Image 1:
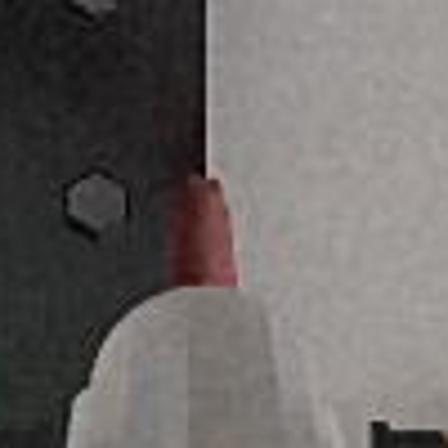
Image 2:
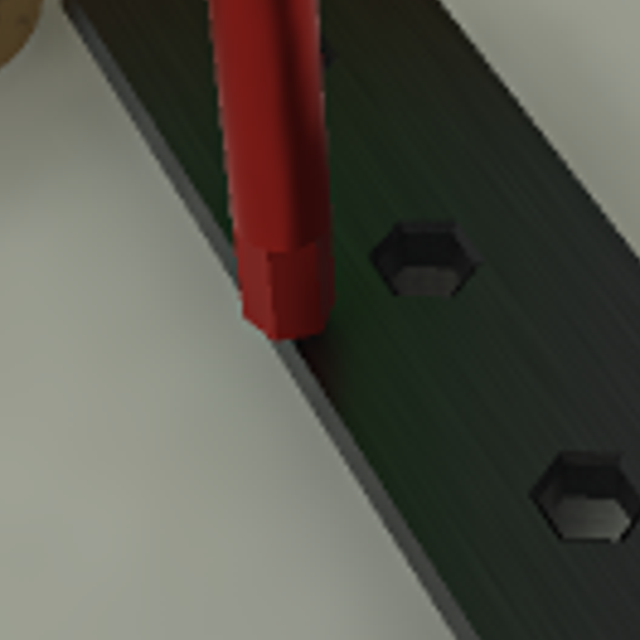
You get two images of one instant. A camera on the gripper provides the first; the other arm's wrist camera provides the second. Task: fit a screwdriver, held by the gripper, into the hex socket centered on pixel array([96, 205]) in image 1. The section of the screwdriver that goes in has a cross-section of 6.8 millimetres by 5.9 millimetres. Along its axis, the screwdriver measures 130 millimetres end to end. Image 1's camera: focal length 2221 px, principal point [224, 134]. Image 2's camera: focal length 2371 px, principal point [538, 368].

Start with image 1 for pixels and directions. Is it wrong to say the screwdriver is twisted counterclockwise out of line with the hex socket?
No
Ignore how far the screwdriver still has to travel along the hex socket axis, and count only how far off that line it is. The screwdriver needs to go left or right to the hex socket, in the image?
Left
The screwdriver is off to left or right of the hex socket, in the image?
Right
